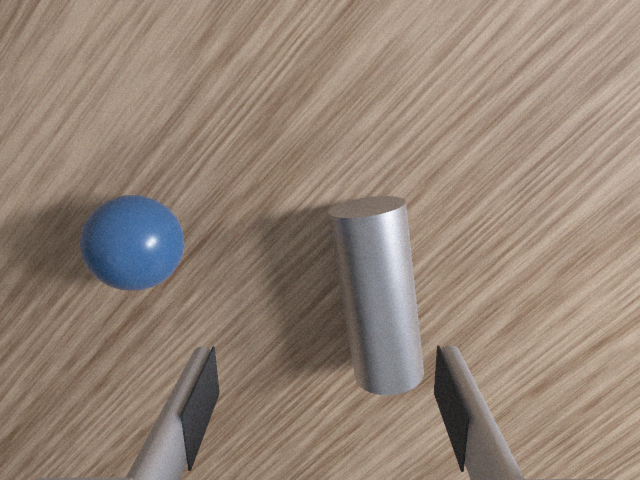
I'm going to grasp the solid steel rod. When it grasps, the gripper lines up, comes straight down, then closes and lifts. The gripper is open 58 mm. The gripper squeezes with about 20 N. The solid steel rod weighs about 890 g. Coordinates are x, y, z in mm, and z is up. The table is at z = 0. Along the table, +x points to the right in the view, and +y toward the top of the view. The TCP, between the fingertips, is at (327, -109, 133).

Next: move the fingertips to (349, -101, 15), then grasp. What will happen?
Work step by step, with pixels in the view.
Open fingertips: (314, 221) and (428, 220)
Their height above the table: 15 mm
Way in: clear.
The fingers overlap it by 24 mm from their tips.
Width at the pads: 40 mm
Once gripped, the pads press on it head-on.
Weight: about 890 g
Center of mass: (378, 294), 41 mm horizontally from the middle of where it's gripped
That's more twist than the pads can resist.
Answer: It swings in the fingers, since they grip too far from its center of mass.
